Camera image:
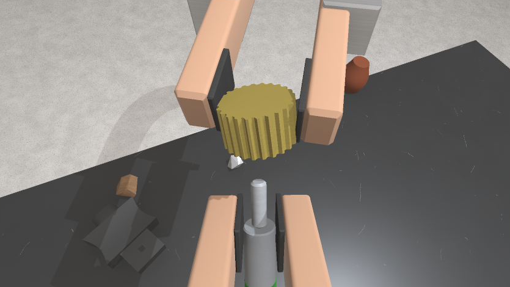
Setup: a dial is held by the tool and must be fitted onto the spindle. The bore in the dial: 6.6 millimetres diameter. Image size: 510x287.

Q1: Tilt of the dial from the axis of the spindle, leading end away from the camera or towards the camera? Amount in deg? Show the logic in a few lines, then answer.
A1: If it were straight, the dial would be seen about 72° from end-on
It's seen about 57° from end-on
Its tail end leans 72 - 57 = 15° towards the camera, so its leading end points away from the camera
So: 15 degrees away

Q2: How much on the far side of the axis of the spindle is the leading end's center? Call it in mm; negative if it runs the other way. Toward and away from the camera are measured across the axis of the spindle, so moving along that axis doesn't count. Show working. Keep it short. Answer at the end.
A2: Leading end at (260, 137), spindle at (258, 181)
Gap along the axis ≈ 19.5 mm
Pushed straight on, it lands at (261, 185)
Its miss has a component of 4.3 px towards the camera
Scale that way ≈ 1.13 px/mm
Offset = 4.3 / 1.13 = 3.8 mm
So: -3.8

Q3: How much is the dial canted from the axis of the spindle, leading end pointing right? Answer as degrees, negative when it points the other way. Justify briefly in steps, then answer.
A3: Leading end at (260, 137)
10 mm back along its center line: (257, 113)
If it were straight, that would be at (260, 111)
The difference has a component of 3.1 px left
At about 2.82 px/mm, that's 3.1 / 2.82 = 1.1 mm
Its tail end leans asin(1.1 / 10) = 6° that way, so its leading end points right
So: +6

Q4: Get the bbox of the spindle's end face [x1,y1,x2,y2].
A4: [252, 178, 264, 183]

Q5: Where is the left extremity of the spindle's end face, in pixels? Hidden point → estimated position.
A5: (252, 181)

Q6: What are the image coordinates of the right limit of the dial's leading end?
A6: (294, 134)

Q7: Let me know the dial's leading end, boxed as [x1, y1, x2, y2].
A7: [227, 120, 295, 158]

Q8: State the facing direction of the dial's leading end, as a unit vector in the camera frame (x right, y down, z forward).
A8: [0.11, 0.83, 0.55]

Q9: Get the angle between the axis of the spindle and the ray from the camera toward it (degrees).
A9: 64
